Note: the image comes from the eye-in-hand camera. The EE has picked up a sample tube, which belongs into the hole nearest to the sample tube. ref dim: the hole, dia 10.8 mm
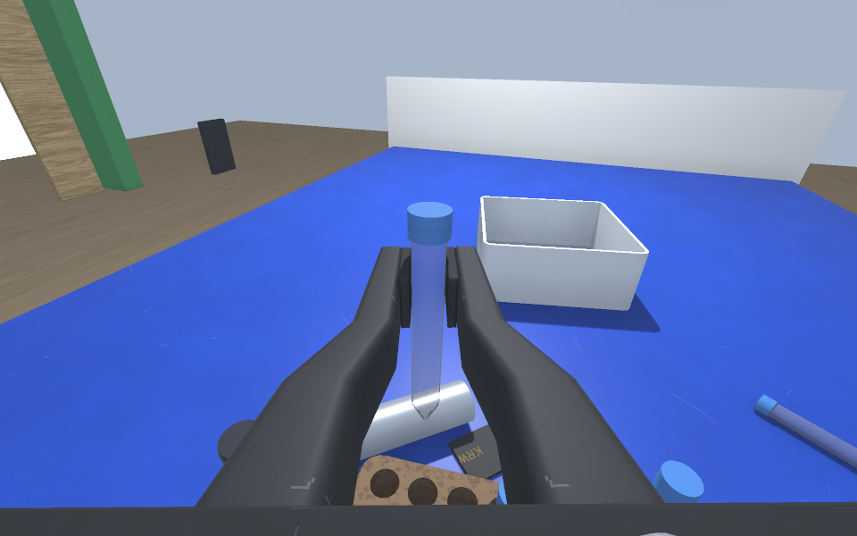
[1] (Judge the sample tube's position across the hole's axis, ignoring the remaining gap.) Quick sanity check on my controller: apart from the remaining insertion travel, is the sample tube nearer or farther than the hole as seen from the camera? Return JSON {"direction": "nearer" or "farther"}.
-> {"direction": "farther"}
